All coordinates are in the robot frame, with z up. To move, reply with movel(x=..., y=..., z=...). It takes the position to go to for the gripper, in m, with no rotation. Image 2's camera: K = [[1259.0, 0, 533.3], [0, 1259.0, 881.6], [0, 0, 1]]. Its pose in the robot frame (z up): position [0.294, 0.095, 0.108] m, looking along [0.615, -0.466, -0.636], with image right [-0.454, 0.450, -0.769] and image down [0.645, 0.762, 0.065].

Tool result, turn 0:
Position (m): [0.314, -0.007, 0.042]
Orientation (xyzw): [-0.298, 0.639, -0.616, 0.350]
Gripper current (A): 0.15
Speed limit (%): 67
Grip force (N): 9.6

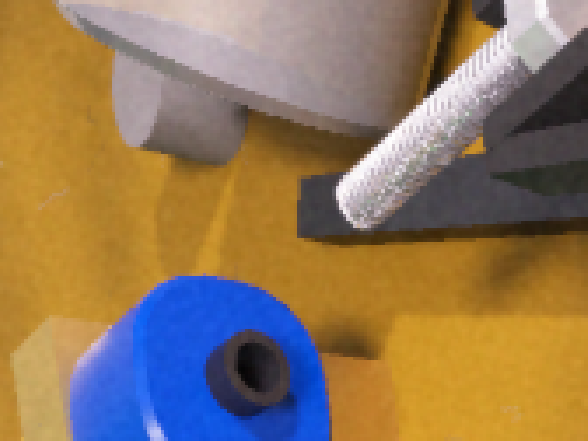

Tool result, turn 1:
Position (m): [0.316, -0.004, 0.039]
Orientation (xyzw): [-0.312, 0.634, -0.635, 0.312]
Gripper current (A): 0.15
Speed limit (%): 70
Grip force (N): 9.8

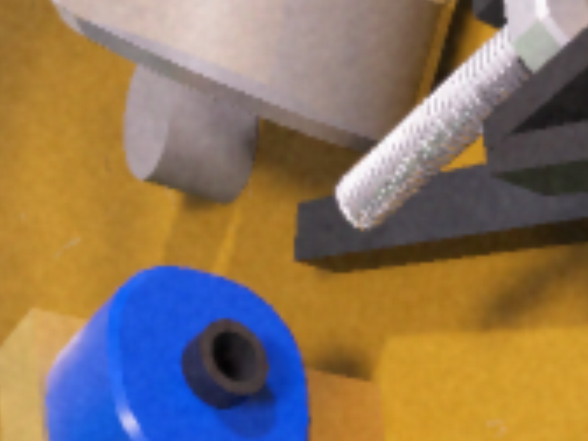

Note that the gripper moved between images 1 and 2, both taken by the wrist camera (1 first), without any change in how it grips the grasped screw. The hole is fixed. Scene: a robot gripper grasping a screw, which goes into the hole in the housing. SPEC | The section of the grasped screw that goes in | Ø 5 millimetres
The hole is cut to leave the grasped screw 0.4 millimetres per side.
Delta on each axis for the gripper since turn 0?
[0.002, 0.003, -0.003]
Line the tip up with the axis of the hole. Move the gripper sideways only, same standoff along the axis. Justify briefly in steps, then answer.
Now at [0.316, -0.004, 0.039]
Move by [0.001, 0.001, -0.004]
x: 0.316 + 0.001 = 0.317
y: -0.004 + 0.001 = -0.003
z: 0.039 - 0.004 = 0.035
Answer: movel(x=0.317, y=-0.003, z=0.035)
